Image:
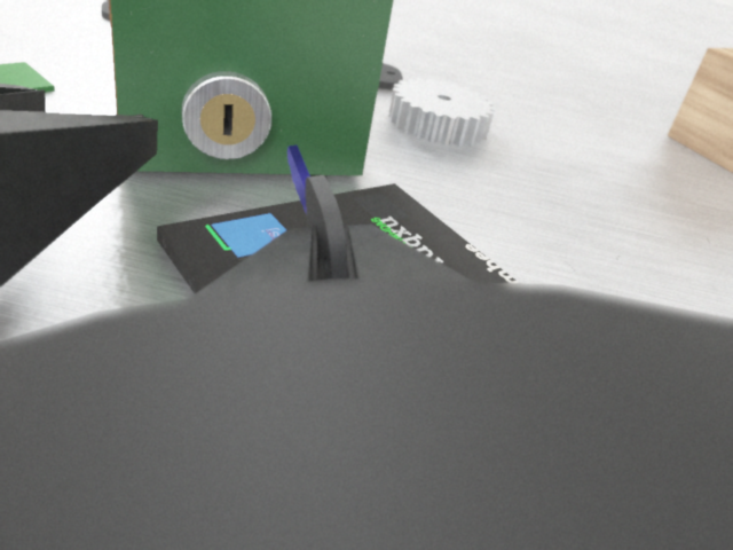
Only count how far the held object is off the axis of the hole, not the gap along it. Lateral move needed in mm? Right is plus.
-13.1 mm
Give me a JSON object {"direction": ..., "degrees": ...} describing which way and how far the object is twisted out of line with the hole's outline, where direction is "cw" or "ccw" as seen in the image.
{"direction": "ccw", "degrees": 10.1}
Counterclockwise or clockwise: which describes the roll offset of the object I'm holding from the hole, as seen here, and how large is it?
Counterclockwise, 10.1°.
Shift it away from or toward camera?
Toward
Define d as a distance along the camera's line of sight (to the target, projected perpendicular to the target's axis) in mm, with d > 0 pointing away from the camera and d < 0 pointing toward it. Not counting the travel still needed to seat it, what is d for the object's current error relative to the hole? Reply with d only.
3.7
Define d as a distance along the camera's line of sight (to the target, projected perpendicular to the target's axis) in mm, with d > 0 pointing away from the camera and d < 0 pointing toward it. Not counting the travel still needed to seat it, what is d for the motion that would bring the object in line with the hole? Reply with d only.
-3.7
